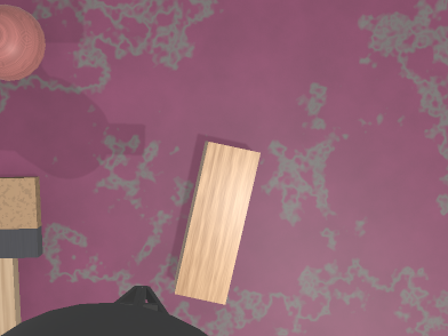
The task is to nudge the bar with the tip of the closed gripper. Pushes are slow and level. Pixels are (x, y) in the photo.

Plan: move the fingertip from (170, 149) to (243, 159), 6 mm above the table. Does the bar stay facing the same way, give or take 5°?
No.

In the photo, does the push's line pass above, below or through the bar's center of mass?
Above it

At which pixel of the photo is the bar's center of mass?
(215, 220)

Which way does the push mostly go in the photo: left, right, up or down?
right
